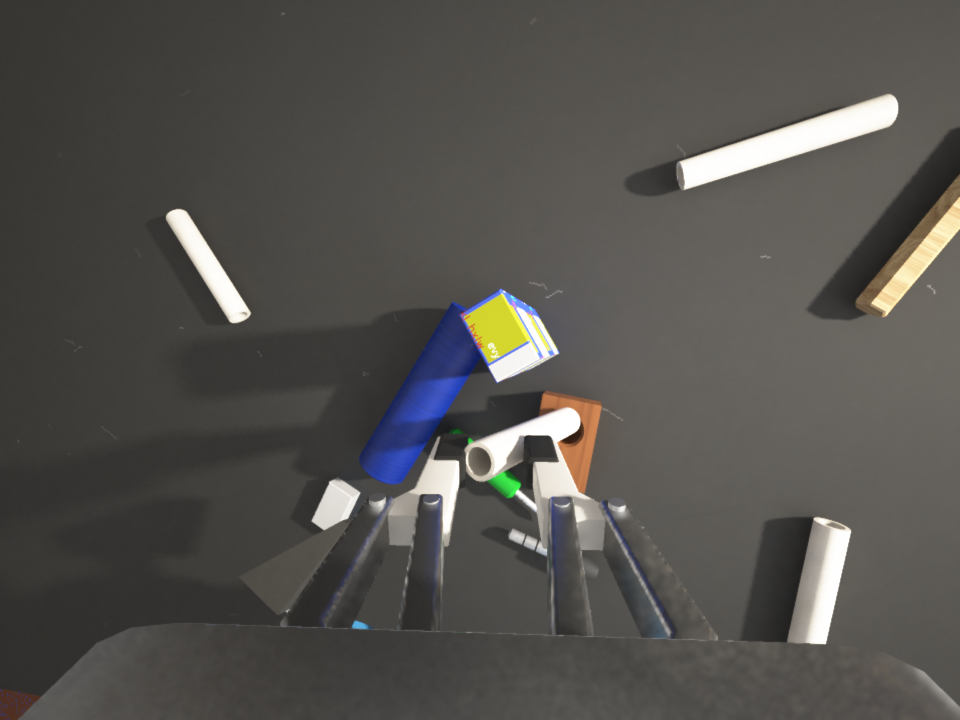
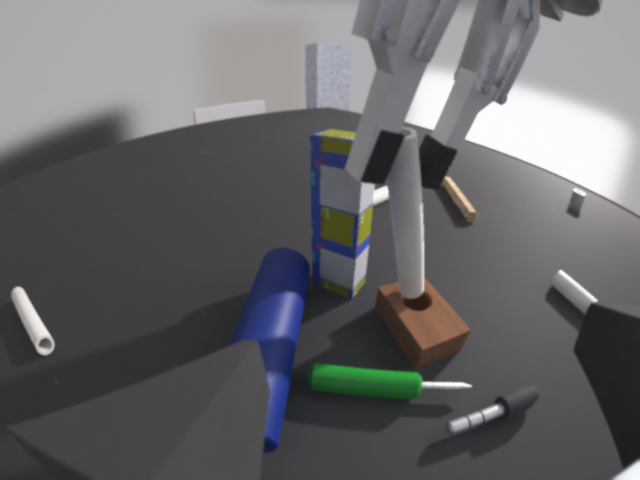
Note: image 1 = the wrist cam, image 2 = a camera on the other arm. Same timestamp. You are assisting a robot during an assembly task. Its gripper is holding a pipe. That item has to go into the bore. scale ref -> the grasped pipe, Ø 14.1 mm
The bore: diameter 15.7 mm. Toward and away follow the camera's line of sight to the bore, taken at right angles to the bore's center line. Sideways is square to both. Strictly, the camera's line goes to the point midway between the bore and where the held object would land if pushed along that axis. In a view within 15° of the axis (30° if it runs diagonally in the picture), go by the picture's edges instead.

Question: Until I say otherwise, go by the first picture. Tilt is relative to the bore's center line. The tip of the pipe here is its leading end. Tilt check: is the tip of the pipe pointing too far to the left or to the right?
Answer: right

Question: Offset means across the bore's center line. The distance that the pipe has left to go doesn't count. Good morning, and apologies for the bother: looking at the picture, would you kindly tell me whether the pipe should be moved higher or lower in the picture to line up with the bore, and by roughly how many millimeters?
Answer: Lower, by 6 mm
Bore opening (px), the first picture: (566, 430)
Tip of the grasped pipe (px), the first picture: (566, 420)
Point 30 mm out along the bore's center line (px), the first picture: (562, 442)
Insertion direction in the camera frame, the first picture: [0.26, -0.04, 0.97]
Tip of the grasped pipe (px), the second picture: (411, 288)
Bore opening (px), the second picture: (416, 299)
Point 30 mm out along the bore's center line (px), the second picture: (428, 254)
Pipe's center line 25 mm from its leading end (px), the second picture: (410, 256)
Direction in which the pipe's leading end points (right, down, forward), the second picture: [0.25, 0.73, 0.64]
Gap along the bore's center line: 4 mm
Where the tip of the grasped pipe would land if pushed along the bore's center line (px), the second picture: (410, 293)
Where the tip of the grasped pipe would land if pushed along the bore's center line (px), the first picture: (567, 419)

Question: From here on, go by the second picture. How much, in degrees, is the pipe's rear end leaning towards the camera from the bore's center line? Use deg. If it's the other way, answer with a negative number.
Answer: 13

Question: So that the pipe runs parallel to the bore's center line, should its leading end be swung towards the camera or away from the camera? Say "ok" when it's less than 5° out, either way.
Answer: Towards
